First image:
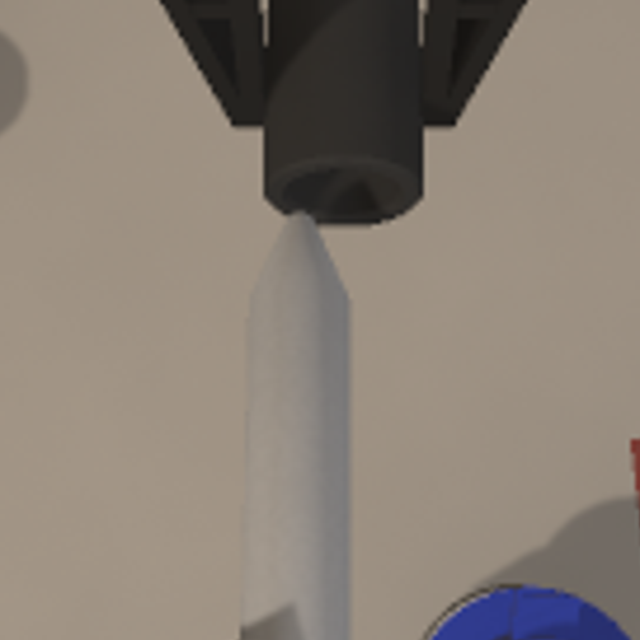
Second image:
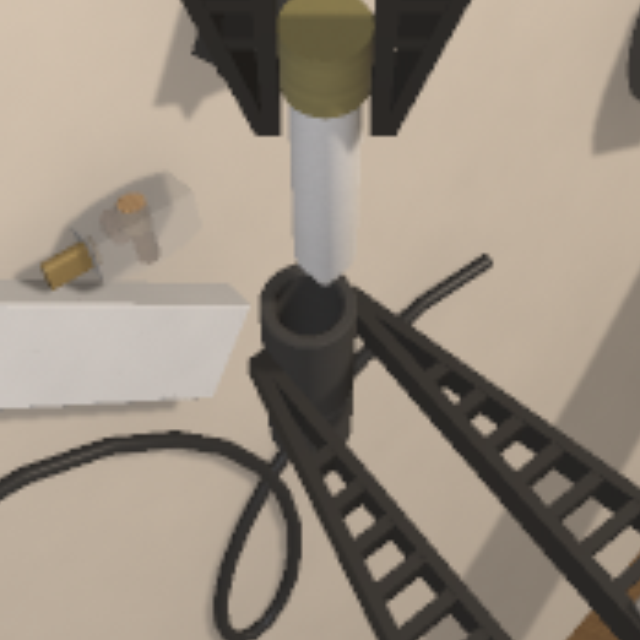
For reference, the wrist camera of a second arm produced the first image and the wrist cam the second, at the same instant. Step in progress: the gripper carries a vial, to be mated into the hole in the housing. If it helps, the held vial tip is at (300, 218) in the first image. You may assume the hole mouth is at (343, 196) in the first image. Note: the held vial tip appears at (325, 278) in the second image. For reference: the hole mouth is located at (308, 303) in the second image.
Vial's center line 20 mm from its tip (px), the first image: (297, 443)
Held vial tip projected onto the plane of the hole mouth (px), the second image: (325, 284)
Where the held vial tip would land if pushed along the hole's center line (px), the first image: (300, 200)
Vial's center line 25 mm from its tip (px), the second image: (325, 173)
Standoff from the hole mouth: 1.7 mm
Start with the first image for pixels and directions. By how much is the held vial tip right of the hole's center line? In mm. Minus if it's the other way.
-3.7
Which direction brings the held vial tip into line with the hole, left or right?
Right
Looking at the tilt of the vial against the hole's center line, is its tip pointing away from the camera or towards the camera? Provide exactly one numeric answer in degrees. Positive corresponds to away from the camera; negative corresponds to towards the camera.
0
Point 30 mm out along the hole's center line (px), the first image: (343, 543)
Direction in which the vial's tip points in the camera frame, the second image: [0.00, 0.51, 0.86]
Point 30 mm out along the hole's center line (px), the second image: (305, 178)
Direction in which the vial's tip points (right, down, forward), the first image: [0.00, -0.92, 0.40]
